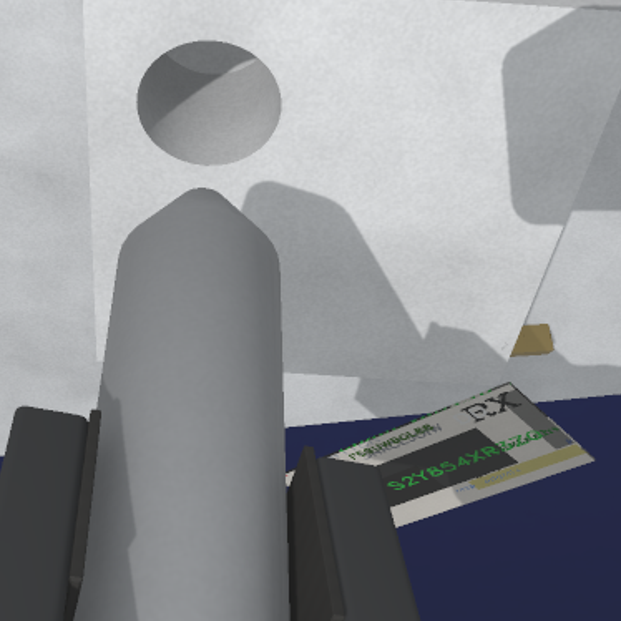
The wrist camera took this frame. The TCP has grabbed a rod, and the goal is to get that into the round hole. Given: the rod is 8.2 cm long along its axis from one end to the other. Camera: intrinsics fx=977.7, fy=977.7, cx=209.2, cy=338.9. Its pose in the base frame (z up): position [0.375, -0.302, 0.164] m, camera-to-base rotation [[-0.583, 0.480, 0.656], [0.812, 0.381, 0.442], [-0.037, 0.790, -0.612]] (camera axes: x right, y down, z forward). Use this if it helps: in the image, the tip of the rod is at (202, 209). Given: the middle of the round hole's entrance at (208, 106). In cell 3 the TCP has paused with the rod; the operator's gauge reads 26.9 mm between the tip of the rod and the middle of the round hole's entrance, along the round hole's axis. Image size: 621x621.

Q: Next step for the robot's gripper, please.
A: It's lined up and straight, so guide it straight in.
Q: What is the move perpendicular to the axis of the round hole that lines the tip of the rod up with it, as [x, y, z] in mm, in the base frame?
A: [0.3, 0.3, 0.0]
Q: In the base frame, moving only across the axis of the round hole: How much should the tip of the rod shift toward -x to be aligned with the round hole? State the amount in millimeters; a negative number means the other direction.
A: 0
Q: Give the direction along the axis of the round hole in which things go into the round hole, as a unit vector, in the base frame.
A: [0.09, 0.06, -0.99]
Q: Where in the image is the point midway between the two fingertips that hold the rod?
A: (184, 495)
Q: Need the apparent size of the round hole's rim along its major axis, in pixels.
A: 144
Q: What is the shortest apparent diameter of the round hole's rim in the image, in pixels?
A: 124
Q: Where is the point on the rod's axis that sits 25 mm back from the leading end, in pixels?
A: (195, 335)
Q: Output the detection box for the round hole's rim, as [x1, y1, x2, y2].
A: [137, 40, 281, 165]
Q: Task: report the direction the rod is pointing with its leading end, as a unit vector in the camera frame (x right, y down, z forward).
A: [0.03, -0.72, 0.69]
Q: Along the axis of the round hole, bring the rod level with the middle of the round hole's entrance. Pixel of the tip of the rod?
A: (208, 104)
